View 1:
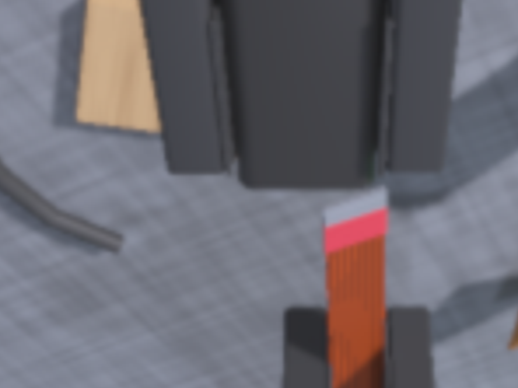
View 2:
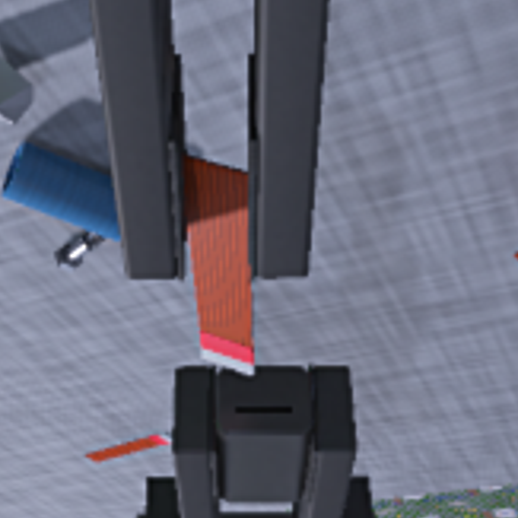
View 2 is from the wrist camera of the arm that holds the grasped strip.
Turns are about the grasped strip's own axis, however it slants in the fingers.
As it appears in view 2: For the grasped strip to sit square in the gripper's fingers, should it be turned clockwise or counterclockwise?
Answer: Counterclockwise
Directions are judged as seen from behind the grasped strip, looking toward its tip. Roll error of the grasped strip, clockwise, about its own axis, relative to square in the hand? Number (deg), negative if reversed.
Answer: 22.6
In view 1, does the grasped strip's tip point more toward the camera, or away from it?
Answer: Toward
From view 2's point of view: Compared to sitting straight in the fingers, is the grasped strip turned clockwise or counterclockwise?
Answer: Clockwise
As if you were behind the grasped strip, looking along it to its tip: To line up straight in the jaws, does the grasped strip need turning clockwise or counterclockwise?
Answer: Counterclockwise
